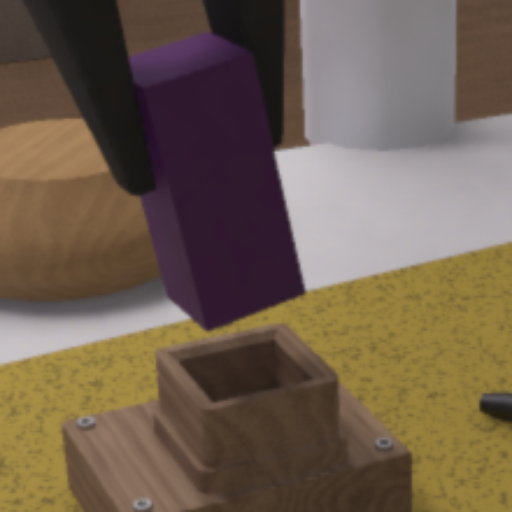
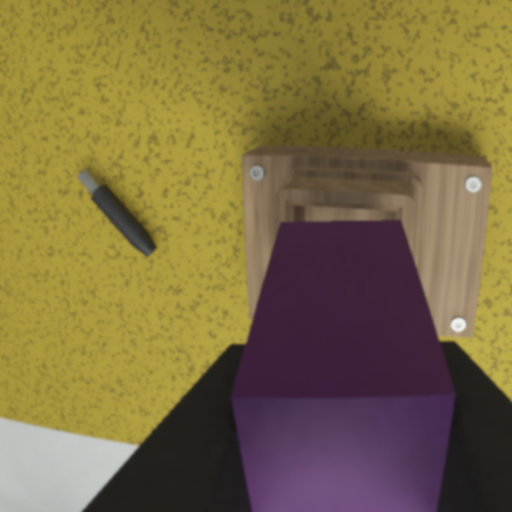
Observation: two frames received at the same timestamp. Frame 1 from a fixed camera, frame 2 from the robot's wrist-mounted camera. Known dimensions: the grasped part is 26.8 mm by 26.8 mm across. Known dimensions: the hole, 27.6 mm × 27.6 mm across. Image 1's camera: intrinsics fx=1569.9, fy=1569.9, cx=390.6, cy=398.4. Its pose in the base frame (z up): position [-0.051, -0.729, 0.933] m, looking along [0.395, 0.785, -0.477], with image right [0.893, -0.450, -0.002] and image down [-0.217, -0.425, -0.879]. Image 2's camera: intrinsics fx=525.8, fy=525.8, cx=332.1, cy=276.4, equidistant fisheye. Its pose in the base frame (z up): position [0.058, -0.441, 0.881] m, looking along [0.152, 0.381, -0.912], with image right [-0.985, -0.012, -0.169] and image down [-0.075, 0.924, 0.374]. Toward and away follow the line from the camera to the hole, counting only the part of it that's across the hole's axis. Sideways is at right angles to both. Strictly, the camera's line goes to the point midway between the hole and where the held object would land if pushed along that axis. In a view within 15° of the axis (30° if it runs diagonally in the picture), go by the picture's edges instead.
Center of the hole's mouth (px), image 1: (245, 364)
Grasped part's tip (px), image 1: (235, 296)
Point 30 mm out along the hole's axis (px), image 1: (239, 257)
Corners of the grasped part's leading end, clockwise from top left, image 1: (167, 297), (262, 262), (306, 294), (207, 332)
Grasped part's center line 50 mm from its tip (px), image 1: (188, 105)
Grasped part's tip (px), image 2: (341, 275)
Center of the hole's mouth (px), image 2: (342, 258)
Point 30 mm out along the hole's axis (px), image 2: (321, 305)
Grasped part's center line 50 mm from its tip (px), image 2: (343, 419)
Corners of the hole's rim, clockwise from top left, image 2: (292, 207), (394, 213), (389, 308), (293, 300)
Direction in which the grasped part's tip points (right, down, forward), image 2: [0.01, -0.44, 0.90]
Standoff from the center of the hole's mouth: 2.17 cm
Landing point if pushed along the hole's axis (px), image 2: (354, 245)
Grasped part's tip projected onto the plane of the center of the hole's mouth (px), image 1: (240, 373)
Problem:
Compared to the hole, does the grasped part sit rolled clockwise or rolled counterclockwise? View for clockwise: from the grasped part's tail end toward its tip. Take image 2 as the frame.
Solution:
Counterclockwise
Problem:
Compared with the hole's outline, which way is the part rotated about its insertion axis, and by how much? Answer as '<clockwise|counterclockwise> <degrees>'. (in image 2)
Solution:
counterclockwise 2
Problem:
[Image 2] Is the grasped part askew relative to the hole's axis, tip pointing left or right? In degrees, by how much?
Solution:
Left, 10°
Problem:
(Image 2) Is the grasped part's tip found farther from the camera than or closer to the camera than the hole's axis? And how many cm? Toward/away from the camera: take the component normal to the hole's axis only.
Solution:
Closer, 0.50 cm
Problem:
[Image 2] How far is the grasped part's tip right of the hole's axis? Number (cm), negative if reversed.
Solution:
+0.15
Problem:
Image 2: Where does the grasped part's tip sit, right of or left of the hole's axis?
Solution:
Right
